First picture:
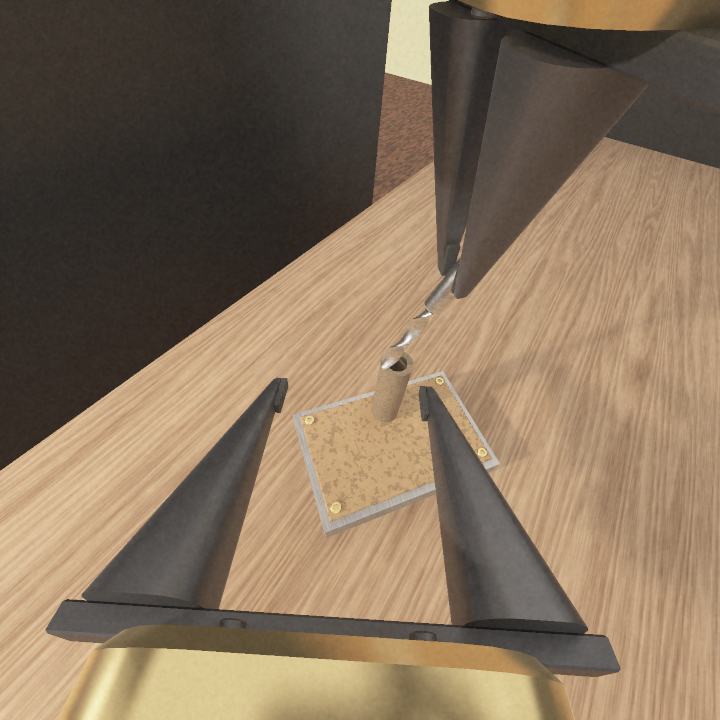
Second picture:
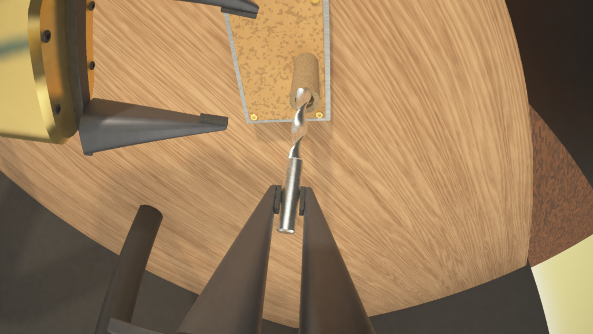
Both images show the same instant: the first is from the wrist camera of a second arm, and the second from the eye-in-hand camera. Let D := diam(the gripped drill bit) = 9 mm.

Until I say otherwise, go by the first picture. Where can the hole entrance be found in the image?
(397, 362)
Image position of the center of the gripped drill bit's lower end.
(384, 363)
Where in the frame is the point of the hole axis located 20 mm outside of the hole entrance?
(403, 340)
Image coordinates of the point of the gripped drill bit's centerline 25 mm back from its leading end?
(408, 335)
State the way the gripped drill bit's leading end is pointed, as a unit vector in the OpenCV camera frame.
[-0.42, 0.56, 0.71]
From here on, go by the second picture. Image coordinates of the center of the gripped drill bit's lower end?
(304, 91)
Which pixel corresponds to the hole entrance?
(304, 100)
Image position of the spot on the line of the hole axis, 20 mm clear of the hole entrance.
(303, 119)
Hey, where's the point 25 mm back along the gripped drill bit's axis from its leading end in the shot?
(299, 126)
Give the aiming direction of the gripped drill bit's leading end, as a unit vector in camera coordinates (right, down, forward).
[0.12, -0.91, 0.40]
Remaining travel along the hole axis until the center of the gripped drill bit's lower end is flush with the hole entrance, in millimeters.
2.3 mm
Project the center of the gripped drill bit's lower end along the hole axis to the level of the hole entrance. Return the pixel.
(304, 89)
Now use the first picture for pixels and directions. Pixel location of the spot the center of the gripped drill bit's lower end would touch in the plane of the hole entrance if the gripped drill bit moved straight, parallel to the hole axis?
(384, 365)
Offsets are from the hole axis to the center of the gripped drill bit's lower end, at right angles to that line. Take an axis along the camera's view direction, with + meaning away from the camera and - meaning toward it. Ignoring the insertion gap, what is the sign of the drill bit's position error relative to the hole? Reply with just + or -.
-
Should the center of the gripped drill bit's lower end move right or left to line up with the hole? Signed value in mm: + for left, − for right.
-6.8
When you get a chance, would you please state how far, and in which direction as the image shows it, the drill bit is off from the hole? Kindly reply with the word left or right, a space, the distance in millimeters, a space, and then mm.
left 6.8 mm
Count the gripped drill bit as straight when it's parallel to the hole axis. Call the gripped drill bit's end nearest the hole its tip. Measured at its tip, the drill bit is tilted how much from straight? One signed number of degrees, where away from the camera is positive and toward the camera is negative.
-7°
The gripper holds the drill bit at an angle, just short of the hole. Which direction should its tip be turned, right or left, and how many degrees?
Right, 20 degrees
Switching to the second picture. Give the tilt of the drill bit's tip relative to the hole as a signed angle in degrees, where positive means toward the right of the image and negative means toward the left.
+4°
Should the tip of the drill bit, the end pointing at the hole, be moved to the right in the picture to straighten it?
No
